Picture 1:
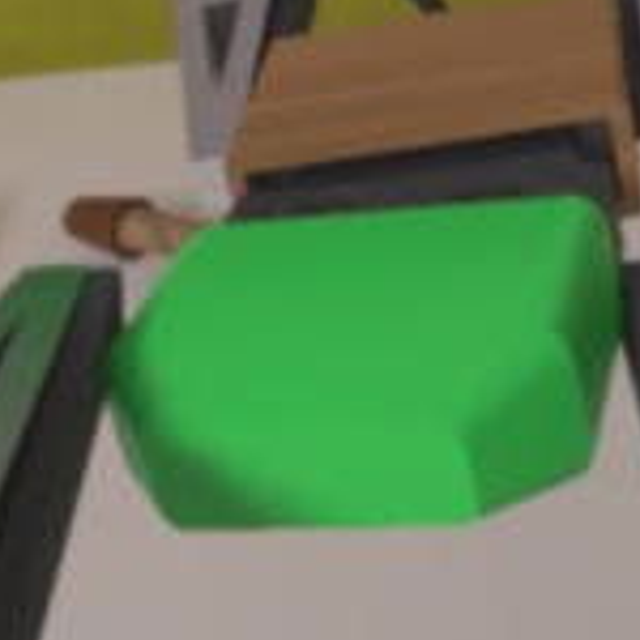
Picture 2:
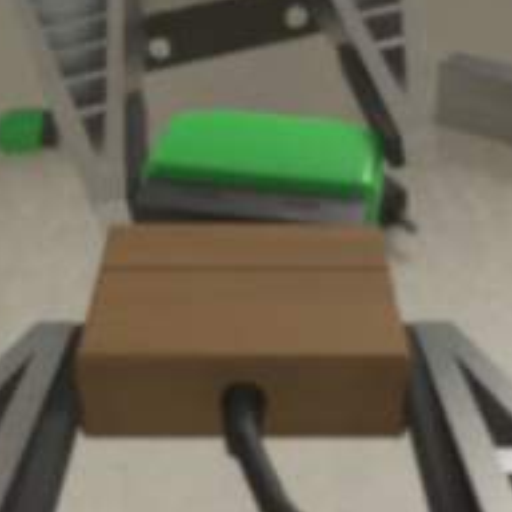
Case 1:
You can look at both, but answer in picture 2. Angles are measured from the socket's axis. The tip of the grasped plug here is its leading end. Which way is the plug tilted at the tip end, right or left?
Left
